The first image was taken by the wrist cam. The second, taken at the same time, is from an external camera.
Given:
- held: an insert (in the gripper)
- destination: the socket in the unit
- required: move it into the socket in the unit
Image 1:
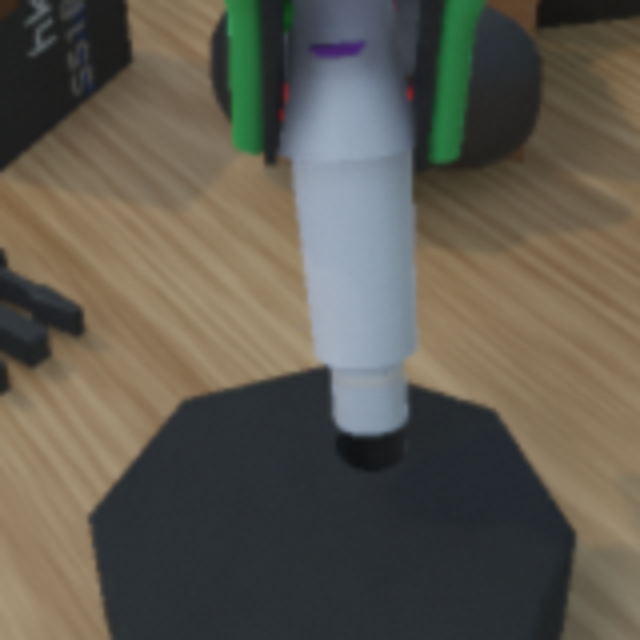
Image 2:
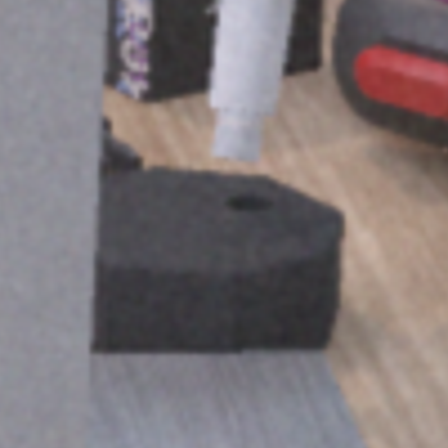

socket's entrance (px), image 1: [371, 445]
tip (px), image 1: [371, 420]
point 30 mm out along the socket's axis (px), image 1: [374, 238]
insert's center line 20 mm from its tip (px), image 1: [358, 244]
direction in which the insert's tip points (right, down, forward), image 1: [0.08, 0.97, 0.24]
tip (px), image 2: [235, 159]
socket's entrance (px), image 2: [249, 203]
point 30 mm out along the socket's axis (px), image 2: [257, 36]
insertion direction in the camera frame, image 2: [-0.04, 0.97, 0.22]
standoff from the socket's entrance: 10 mm
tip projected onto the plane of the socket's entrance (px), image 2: [232, 212]
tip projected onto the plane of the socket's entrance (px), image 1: [370, 481]
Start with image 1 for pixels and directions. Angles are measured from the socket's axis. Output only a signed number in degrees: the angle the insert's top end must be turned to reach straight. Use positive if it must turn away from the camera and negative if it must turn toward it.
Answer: -21
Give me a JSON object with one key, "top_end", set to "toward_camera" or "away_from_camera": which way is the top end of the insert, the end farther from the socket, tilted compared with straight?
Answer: {"top_end": "away_from_camera"}
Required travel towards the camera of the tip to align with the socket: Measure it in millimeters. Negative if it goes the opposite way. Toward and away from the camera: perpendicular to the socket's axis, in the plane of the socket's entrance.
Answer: -6
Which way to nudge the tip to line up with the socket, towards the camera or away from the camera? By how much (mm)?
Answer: 6 mm away
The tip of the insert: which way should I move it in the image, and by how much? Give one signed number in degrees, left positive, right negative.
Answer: 5°
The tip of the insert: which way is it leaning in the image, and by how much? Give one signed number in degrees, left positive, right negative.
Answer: -5°
